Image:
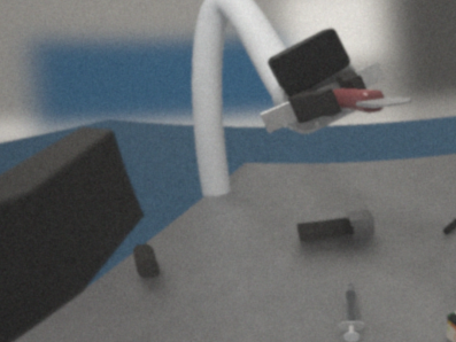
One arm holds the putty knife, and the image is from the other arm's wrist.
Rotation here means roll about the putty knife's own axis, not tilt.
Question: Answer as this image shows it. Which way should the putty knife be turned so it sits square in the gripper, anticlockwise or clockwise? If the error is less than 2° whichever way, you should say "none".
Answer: anticlockwise

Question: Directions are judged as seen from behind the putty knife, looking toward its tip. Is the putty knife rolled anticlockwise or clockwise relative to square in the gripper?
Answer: anticlockwise

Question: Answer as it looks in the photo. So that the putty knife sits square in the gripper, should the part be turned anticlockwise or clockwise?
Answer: anticlockwise
